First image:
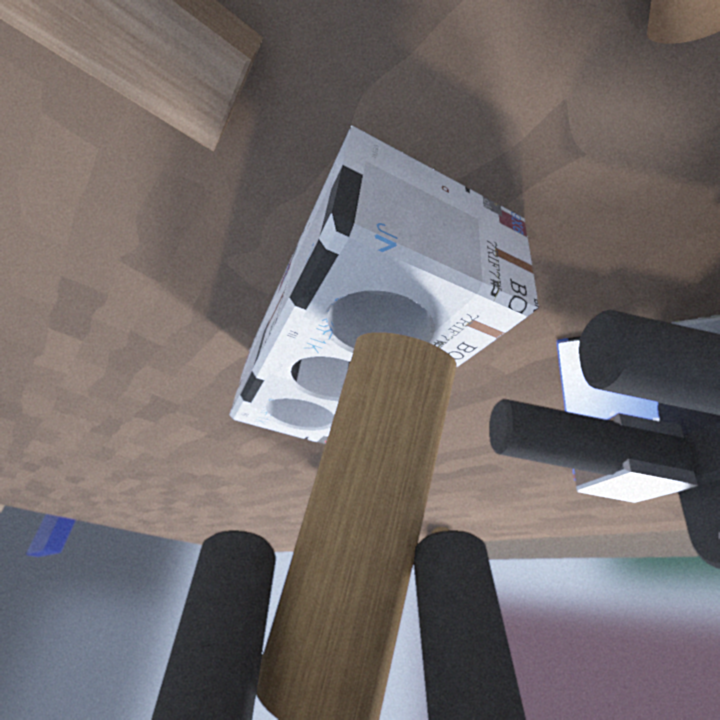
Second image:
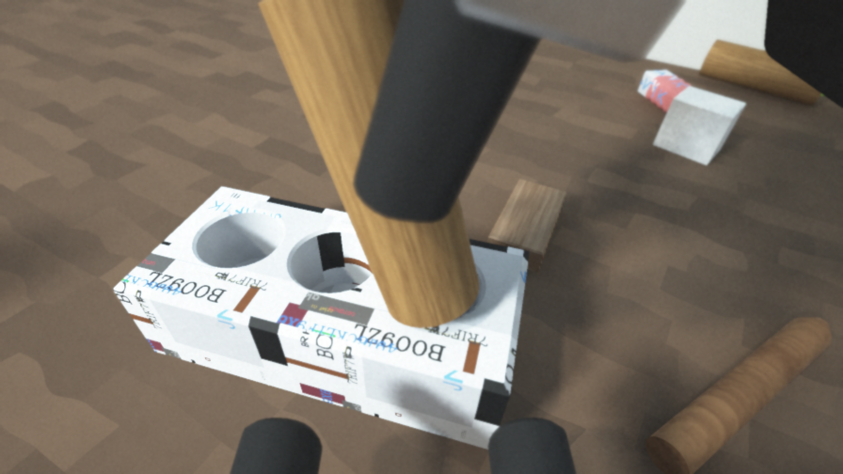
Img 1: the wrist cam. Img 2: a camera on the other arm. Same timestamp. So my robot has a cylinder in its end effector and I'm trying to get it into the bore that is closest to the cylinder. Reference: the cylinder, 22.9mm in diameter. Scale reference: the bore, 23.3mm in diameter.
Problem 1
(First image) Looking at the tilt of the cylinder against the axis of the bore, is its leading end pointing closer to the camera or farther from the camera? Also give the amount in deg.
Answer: closer, 15°
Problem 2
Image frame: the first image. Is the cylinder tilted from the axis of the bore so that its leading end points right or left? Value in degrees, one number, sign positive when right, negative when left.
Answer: 10
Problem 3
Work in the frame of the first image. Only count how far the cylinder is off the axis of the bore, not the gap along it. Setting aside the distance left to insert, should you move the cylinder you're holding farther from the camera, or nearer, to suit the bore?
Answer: Nearer
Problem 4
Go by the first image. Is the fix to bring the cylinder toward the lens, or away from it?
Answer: Toward the lens, 3 mm.
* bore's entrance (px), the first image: (378, 328)
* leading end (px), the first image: (405, 354)
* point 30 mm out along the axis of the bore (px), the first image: (364, 457)
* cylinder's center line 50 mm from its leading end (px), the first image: (342, 597)
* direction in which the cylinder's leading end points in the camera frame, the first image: [0.27, -0.92, 0.28]
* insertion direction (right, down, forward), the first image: [0.11, -0.84, 0.53]
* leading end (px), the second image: (432, 291)
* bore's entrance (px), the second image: (437, 281)
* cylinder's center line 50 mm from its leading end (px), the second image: (364, 85)
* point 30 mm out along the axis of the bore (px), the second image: (445, 187)
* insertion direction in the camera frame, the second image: [-0.03, 0.74, 0.68]
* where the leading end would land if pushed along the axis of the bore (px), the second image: (431, 302)
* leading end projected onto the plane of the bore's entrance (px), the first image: (406, 338)
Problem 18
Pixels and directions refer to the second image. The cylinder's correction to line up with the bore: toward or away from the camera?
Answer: Away
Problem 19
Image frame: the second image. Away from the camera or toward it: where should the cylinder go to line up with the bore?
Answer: Away from it
